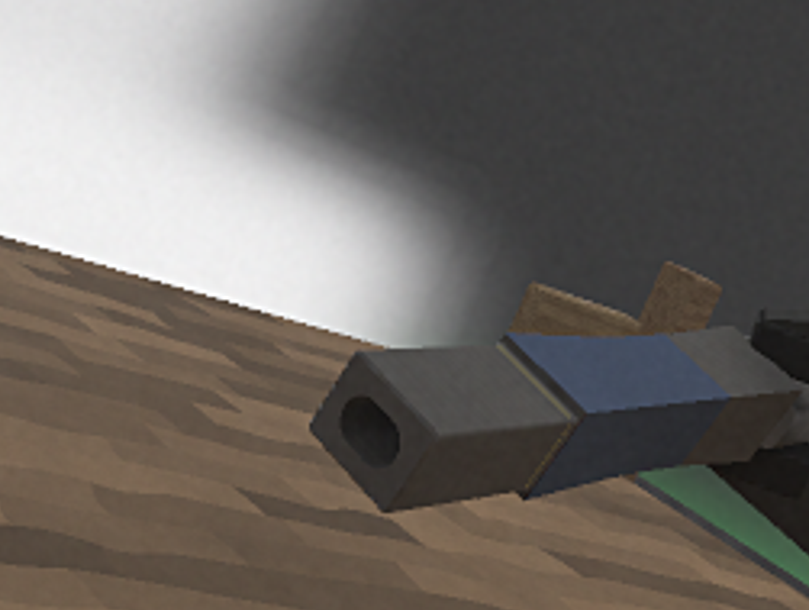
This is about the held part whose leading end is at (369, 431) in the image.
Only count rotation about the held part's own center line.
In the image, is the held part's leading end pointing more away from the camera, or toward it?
toward

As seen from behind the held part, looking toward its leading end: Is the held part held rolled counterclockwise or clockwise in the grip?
counterclockwise

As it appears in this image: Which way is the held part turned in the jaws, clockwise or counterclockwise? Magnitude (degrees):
16° clockwise

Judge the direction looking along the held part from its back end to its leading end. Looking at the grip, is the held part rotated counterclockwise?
yes
